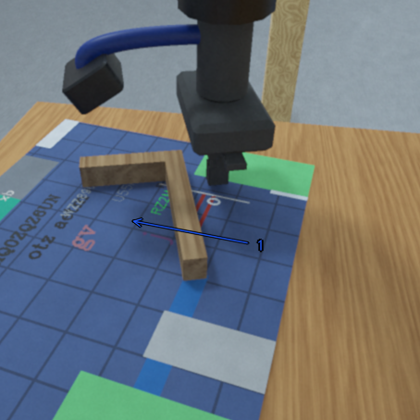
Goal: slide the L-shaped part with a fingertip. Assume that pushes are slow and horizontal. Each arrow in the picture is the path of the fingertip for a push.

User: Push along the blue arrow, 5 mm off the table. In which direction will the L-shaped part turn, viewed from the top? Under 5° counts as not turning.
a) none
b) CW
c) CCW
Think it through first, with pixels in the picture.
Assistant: The push goes from (247, 243) to (133, 221).
In the picture, it goes mostly left.
The center of mass is at (160, 192). Projected to the push's height, it's at (160, 198).
The push's line passes below the center of mass.
Pushing left, below the center of mass, turns it clockwise.
Answer: b
